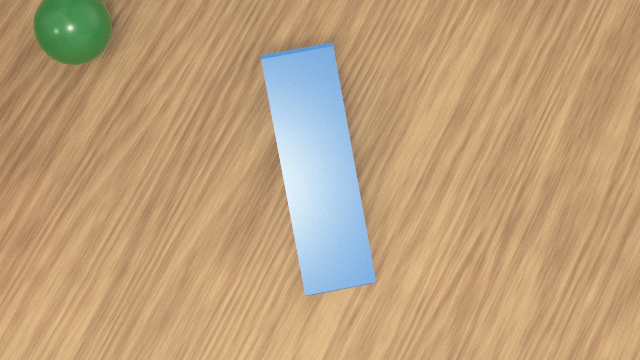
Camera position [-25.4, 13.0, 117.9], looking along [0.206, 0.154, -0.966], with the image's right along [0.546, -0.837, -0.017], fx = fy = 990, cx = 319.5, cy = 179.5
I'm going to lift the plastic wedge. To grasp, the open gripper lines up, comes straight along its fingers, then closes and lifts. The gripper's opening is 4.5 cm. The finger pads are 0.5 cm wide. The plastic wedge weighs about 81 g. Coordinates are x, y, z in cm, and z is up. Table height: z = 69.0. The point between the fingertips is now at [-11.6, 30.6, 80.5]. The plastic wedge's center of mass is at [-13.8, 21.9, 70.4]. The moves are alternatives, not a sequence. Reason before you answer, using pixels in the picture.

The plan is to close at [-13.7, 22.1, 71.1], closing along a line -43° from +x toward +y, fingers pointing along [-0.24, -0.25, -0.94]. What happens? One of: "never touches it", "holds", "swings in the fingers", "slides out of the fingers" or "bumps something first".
Open fingertips: [265, 145] and [354, 125]
Their height above the table: 2.1 cm
Way in: clear.
The fingers overlap it by 1.1 cm from their tips.
Width at the pads: 3.5 cm
Once gripped, the pads press on it head-on.
Weight: about 81 g
Center of mass: [313, 143]
The pads can hold that.
Answer: holds

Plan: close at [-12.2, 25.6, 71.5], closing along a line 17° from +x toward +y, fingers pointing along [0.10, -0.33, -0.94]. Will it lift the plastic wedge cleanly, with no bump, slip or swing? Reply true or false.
Open fingertips: [255, 113] and [281, 32]
Their height above the table: 2.5 cm
Way in: clear.
The fingers overlap it by 1.6 cm from their tips.
They meet a corner or a slope.
That's too steep for friction to hold.
Answer: false

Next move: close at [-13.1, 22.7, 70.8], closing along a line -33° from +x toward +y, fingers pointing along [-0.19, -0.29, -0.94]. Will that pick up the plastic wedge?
Open fingertips: [266, 138] and [348, 103]
Their height above the table: 1.8 cm
Way in: clear.
The fingers overlap it by 2.1 cm from their tips.
Width at the pads: 3.7 cm
Once gripped, the pads press on it about 10° from head-on.
Weight: about 81 g
Center of mass: [313, 143]
The pads can hold that.
Answer: Yes.
